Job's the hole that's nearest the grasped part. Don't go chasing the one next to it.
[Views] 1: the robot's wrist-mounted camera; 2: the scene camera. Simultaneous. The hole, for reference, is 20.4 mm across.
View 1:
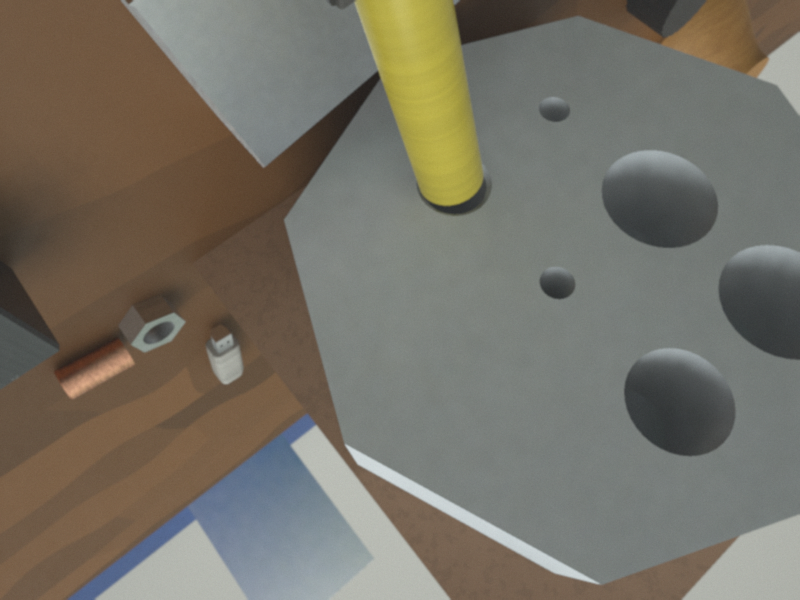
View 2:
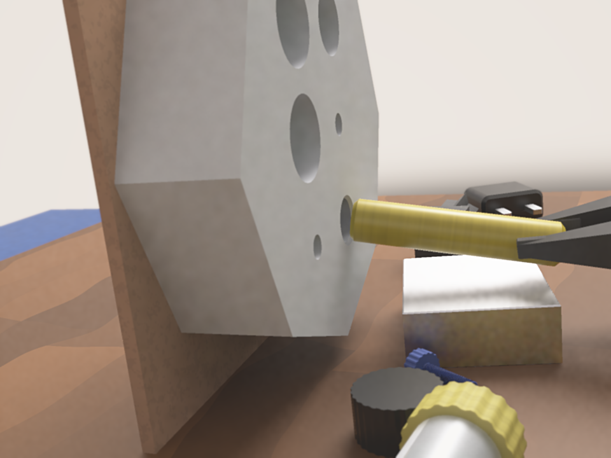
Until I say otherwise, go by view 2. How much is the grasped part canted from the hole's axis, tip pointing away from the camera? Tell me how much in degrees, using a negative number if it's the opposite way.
-11

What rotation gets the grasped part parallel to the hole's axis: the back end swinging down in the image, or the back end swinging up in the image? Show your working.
Tip at [352, 219]
50 mm back along its center line: [462, 232]
If it were straight, that would be at [462, 217]
The difference has a component of 16.1 px down in the image
At about 2.25 px/mm, that's 16.1 / 2.25 = 7.2 mm
Its back end leans asin(7.2 / 50) = 8° that way, so its tip points up in the image
Answer: up

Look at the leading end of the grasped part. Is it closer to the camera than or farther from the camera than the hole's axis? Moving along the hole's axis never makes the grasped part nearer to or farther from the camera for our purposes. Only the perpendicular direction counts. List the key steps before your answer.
View 2: tip at [352, 219], hole at [347, 220]
View 1: tip at [451, 181], hole at [454, 183]
Let g be the gap along the axis, d the offset away from view 2's camera, and s the offset downward in view 2
s ≈ -0.3 mm
In view 2 it looks 2.2 mm out along the axis: 0.96 g + 0.29 d = 2.2
In view 1 it looks -0.8 mm across the axis (right is positive): -0.82 d - 0.57 s = -0.8
Solving: g = 1.9 mm, d = 1.2 mm
Answer: farther
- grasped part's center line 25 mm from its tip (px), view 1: [437, 126]
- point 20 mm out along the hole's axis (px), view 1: [459, 142]
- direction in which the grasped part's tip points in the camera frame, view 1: [0.24, 0.42, 0.87]
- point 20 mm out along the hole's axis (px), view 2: [390, 219]
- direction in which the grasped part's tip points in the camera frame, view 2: [-0.98, -0.12, 0.17]
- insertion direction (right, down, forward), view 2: [-0.94, 0.02, 0.35]
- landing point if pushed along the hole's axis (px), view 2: [348, 219]
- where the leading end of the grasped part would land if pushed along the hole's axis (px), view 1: [451, 185]
